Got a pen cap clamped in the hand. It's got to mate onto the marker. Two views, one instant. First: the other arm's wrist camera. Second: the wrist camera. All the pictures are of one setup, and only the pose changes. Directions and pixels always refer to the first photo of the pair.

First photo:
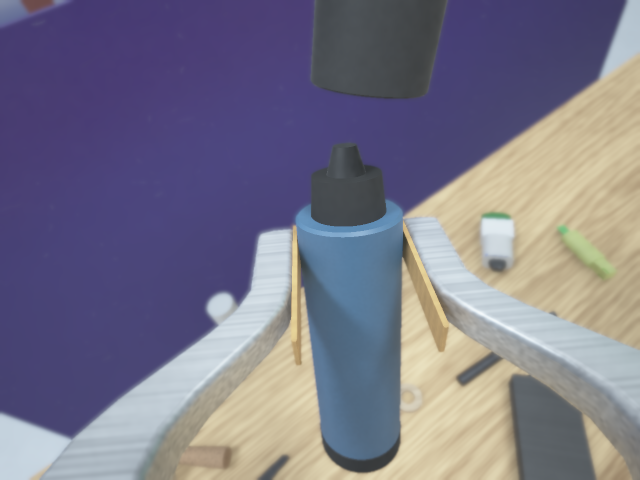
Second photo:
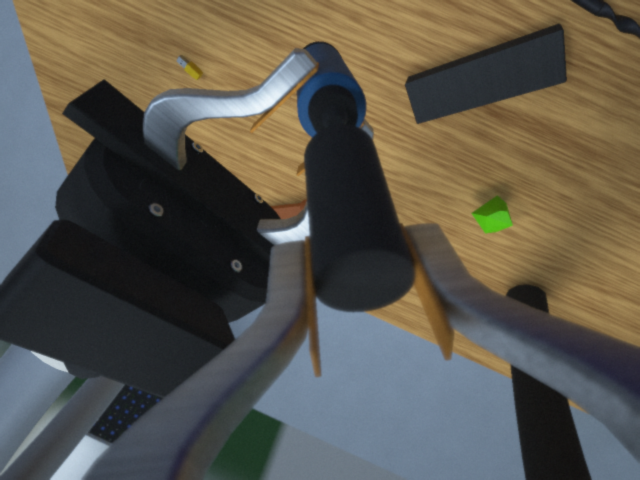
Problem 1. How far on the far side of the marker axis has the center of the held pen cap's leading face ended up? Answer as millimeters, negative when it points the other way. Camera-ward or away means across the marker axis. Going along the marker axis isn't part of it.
-3.1
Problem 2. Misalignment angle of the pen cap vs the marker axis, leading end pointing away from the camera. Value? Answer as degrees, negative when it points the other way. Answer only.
6
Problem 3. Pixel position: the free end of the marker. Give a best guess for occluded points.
(344, 145)
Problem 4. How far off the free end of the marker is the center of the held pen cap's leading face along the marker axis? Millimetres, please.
9.5 mm

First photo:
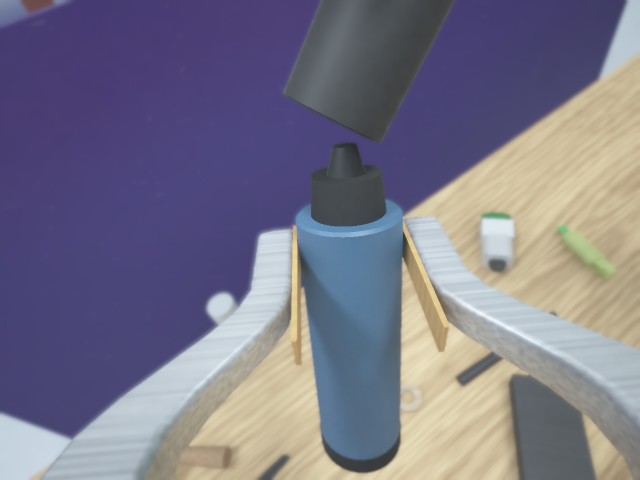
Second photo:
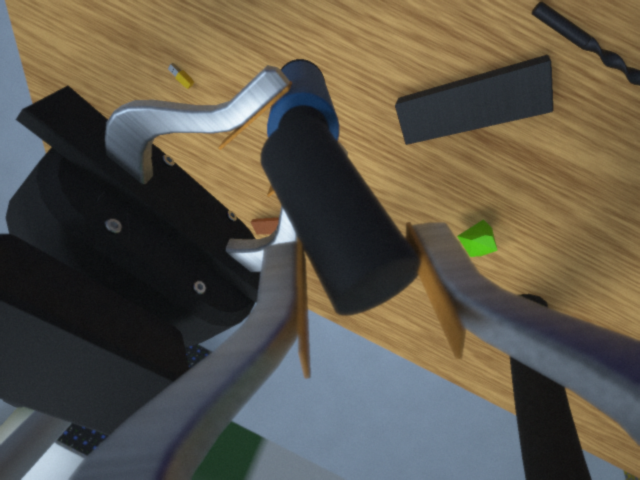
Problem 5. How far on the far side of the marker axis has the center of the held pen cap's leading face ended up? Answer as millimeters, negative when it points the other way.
-1.2
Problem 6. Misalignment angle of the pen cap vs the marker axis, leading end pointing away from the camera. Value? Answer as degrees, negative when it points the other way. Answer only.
-6
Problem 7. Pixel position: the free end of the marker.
(344, 145)
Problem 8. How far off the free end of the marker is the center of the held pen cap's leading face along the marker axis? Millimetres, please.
4.7 mm

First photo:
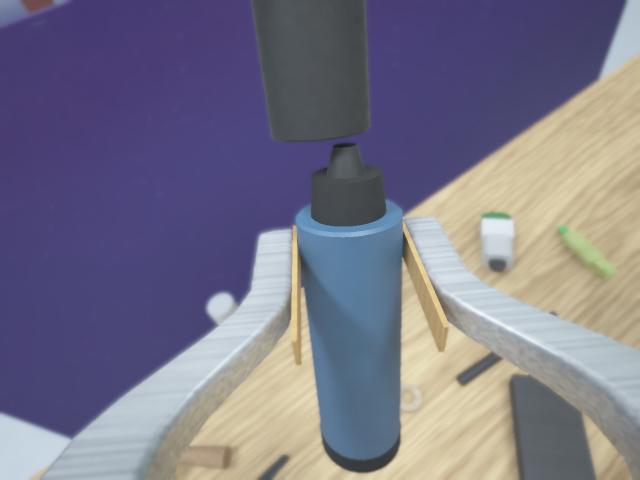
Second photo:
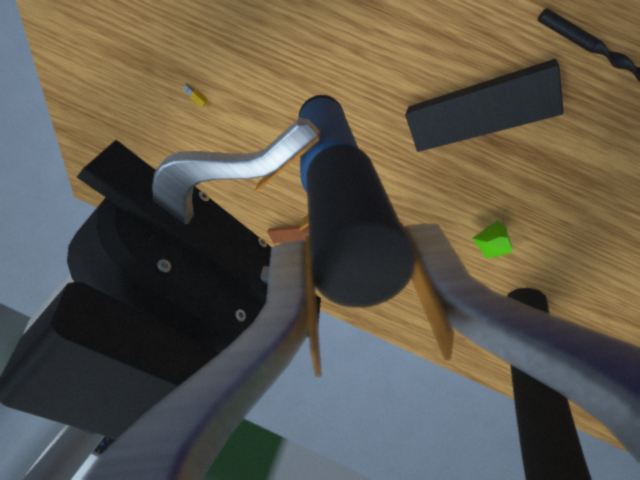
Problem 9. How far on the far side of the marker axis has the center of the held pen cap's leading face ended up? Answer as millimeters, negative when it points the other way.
4.1
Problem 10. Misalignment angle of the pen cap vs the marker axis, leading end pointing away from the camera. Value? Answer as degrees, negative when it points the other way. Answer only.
0
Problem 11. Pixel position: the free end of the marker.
(344, 145)
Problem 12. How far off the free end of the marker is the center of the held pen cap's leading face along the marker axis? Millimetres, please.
1.9 mm
